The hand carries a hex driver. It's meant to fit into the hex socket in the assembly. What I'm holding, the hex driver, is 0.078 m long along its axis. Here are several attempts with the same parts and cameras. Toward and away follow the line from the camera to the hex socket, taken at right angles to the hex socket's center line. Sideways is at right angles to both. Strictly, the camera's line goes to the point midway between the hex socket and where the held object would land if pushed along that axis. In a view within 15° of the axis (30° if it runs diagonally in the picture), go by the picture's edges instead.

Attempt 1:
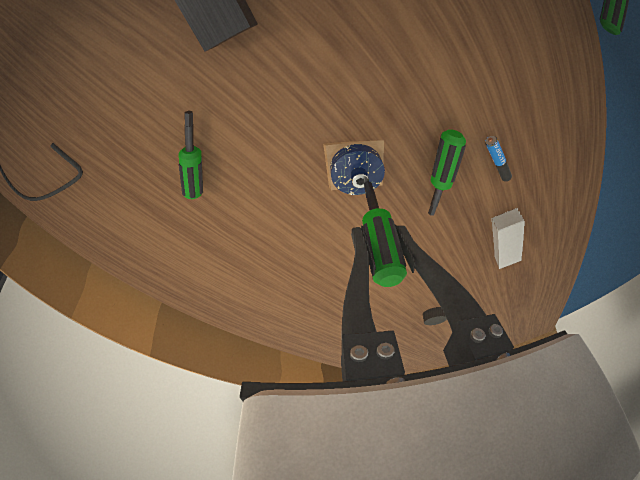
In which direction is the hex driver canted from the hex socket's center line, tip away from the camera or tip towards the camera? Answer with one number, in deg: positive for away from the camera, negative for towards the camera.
0
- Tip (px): (367, 184)
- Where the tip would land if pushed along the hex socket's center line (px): (367, 183)
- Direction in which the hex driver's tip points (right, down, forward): [-0.03, -0.77, 0.64]
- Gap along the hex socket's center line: 0 mm

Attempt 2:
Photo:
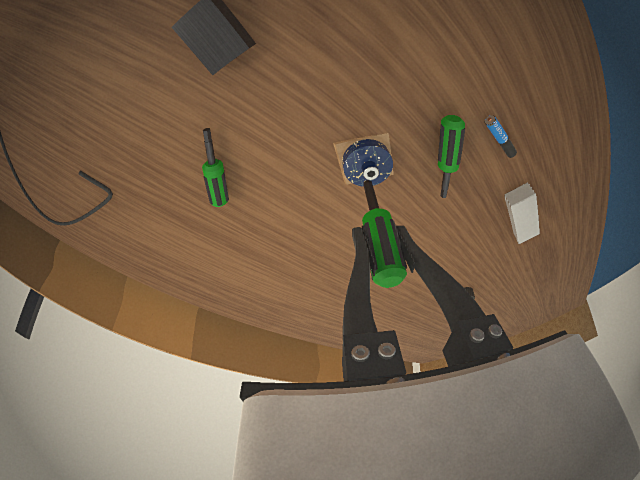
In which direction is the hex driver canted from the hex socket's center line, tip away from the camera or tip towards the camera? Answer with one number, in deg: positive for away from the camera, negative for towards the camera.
0
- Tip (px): (367, 182)
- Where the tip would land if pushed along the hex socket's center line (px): (364, 171)
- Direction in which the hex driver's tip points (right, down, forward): [-0.04, -0.78, 0.62]
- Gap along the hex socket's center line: 14 mm

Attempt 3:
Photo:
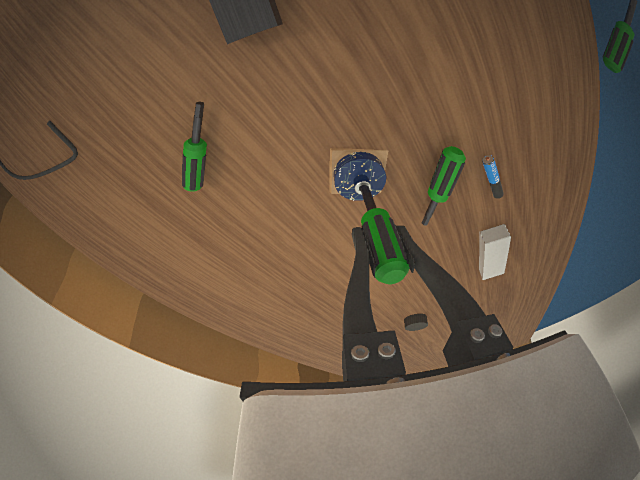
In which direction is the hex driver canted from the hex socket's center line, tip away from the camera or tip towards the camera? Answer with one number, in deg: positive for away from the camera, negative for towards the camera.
4
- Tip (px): (364, 188)
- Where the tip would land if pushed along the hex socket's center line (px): (364, 186)
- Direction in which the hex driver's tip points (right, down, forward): [-0.07, -0.71, 0.70]
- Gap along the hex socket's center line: 2 mm

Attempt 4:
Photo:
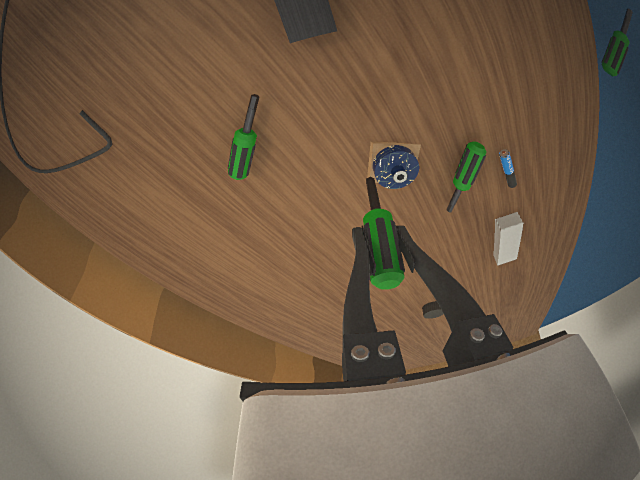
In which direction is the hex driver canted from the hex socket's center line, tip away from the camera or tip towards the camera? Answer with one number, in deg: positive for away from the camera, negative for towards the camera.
-5
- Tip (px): (369, 179)
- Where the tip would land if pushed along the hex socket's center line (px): (364, 161)
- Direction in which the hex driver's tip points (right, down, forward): [-0.01, -0.83, 0.56]
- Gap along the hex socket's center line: 23 mm

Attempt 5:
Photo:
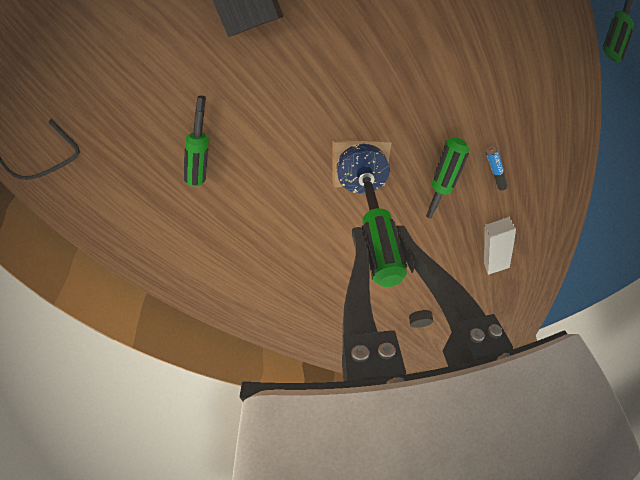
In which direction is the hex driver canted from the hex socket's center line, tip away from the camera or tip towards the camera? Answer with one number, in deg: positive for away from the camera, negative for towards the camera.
0
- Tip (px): (367, 183)
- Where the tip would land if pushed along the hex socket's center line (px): (366, 180)
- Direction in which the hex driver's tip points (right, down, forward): [-0.03, -0.77, 0.64]
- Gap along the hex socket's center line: 4 mm

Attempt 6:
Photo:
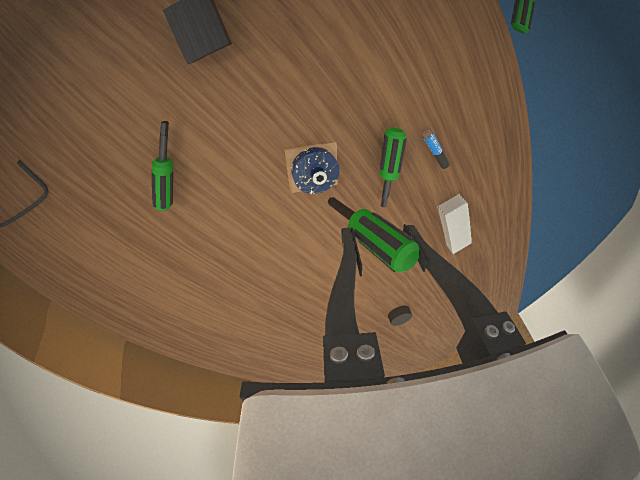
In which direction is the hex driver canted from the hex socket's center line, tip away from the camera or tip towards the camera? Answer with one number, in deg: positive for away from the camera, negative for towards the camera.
2
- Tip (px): (330, 200)
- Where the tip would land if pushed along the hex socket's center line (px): (320, 180)
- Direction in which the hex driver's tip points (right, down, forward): [-0.48, -0.49, 0.73]
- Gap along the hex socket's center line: 30 mm

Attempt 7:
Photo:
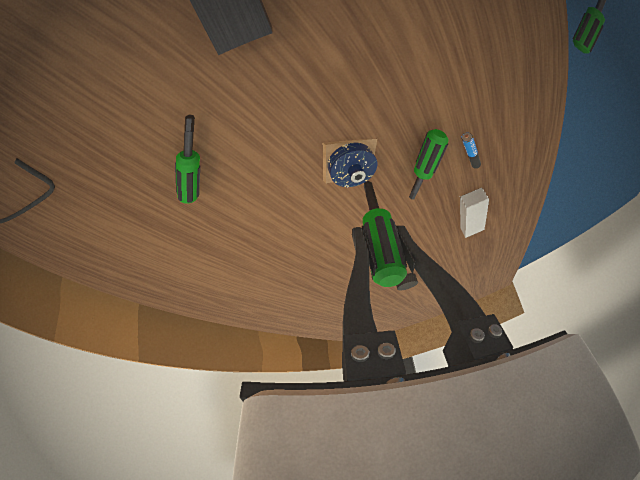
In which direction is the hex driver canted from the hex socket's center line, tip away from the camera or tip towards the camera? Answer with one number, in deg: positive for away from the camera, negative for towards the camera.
12
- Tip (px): (367, 183)
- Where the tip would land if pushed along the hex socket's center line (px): (359, 167)
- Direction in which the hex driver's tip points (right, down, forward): [-0.03, -0.77, 0.64]
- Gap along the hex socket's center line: 17 mm

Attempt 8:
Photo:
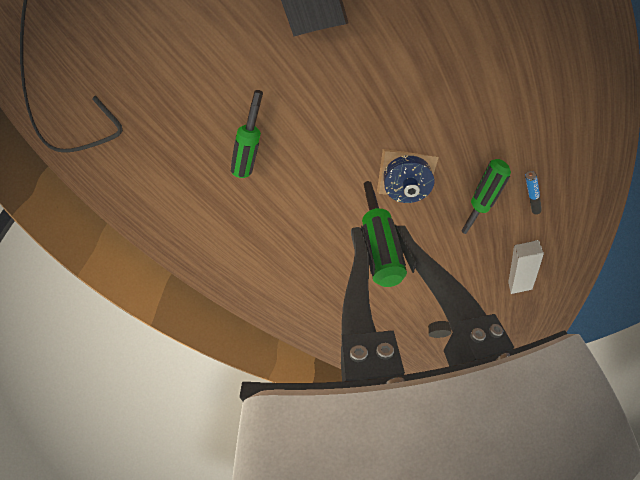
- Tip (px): (367, 184)
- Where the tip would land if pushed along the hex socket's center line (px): (367, 181)
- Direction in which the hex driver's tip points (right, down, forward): [-0.03, -0.77, 0.64]
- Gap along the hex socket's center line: 3 mm
